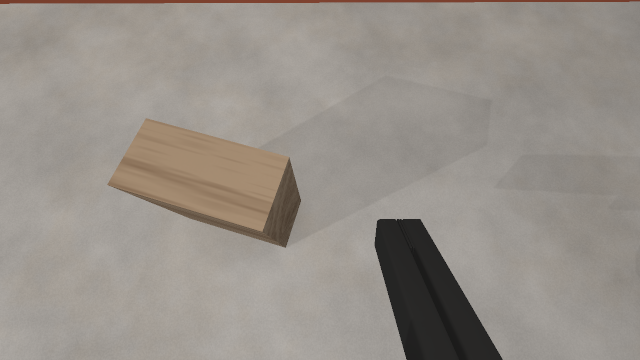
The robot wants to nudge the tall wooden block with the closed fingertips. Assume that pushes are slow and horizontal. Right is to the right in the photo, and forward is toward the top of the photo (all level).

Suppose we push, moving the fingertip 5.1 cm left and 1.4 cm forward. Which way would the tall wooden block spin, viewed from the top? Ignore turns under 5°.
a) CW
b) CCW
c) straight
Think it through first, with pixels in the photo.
The push goes from [397, 232] to [268, 198].
In the photo, it goes mostly left.
The center of mass is at [228, 194]. Projected to the push's height, it's at [217, 185].
The push's line passes through the center of mass.
Pushing left, through the center of mass, slides it with almost no turn.
Answer: c
